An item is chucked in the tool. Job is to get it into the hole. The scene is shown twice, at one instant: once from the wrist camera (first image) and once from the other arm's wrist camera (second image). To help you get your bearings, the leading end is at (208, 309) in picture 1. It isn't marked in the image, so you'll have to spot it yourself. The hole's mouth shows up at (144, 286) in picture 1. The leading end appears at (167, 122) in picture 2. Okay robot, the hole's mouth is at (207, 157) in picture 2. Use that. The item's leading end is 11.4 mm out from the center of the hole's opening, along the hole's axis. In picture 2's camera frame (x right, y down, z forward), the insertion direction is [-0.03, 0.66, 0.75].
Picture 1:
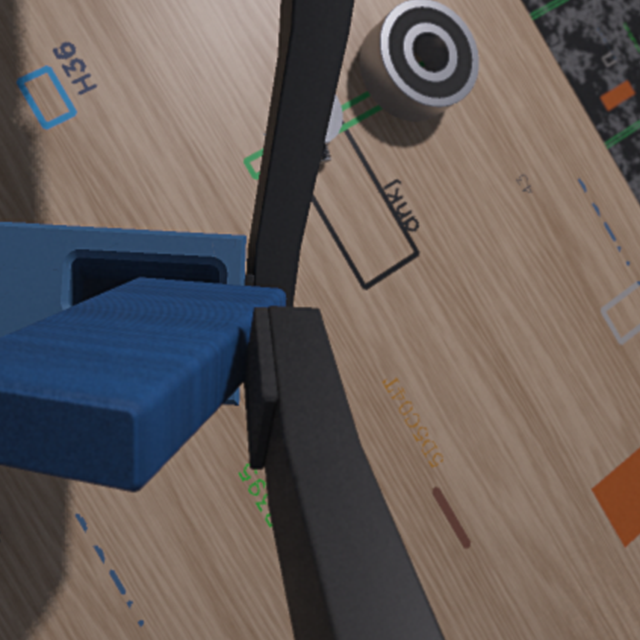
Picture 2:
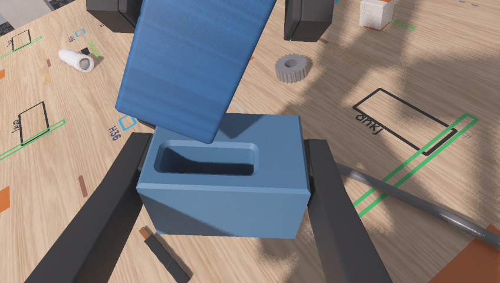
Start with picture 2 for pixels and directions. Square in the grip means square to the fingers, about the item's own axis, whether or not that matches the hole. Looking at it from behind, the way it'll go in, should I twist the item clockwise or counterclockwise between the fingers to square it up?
clockwise

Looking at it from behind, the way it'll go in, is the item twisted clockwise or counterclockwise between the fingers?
counterclockwise

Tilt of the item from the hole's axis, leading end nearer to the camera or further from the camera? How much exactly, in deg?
14 degrees nearer

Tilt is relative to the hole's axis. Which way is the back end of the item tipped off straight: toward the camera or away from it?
The back end is tipped away from the camera.

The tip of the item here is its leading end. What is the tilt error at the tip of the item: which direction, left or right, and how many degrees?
Left, 28°

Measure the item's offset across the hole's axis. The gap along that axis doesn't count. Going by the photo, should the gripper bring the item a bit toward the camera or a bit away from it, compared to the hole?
A bit toward the camera, 9.3 mm.

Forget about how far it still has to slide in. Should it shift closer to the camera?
Yes

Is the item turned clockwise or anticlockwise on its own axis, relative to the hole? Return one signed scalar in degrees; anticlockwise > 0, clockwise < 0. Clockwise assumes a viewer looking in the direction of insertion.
-1

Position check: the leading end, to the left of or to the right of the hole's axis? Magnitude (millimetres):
11.6 mm left

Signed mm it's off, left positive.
11.6 mm
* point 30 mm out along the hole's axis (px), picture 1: (142, 263)
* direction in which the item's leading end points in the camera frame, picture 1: [0.41, -0.21, 0.89]
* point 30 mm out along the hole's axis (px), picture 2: (200, 91)
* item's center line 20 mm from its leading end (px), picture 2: (186, 69)
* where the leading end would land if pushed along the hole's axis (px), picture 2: (172, 144)
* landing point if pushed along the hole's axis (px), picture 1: (204, 314)

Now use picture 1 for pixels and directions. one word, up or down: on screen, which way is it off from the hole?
down

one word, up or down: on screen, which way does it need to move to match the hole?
up

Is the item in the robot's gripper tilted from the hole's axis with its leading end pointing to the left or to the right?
right

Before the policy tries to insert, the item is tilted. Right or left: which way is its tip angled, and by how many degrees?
Right, 24 degrees
